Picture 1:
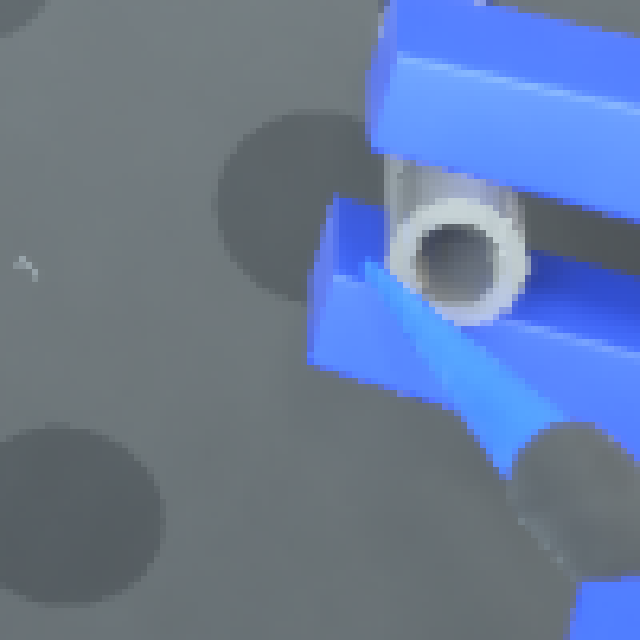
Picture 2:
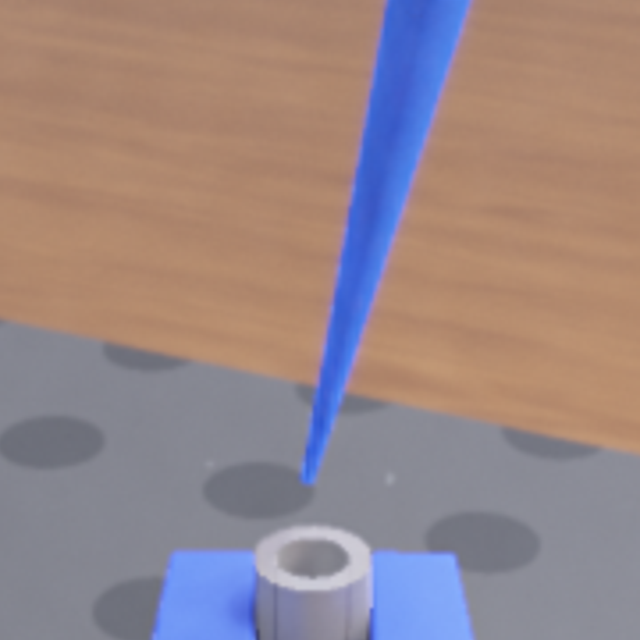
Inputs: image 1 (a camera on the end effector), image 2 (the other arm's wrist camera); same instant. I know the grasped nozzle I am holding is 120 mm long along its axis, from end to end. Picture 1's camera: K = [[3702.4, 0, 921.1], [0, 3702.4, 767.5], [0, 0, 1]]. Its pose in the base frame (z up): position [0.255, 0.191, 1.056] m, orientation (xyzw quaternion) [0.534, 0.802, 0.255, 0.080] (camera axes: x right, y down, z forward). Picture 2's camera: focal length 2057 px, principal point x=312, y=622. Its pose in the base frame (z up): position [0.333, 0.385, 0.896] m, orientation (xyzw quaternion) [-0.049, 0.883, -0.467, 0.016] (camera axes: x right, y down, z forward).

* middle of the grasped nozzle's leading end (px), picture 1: x=370, y=268
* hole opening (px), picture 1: x=457, y=264
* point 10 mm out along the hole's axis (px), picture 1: x=462, y=319
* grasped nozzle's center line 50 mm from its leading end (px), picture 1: x=572, y=484
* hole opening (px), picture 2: x=312, y=558
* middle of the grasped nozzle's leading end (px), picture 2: x=307, y=479
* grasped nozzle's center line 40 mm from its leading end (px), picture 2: x=409, y=73
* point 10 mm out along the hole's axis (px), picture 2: x=313, y=455
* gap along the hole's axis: 4 mm
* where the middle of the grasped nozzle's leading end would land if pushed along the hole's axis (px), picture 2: x=307, y=518
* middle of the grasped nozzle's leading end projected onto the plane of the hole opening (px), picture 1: x=369, y=247

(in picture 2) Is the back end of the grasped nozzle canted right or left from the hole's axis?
right

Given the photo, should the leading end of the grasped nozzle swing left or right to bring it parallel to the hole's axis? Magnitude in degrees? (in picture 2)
right, 11°

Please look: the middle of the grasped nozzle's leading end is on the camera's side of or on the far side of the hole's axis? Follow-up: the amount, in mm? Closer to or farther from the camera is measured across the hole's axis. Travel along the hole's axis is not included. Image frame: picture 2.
far side, 6 mm

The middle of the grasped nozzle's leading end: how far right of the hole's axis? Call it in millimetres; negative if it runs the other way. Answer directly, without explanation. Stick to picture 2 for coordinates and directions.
0

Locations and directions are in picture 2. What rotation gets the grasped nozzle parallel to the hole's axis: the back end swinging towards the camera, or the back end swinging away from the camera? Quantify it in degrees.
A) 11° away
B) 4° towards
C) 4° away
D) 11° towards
A

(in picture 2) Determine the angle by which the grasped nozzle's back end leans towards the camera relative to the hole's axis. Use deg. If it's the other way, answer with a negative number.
11

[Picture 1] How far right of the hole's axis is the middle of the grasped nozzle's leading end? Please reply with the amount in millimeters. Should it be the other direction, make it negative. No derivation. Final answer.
-6

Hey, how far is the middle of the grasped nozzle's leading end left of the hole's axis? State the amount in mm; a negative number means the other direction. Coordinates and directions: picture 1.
6
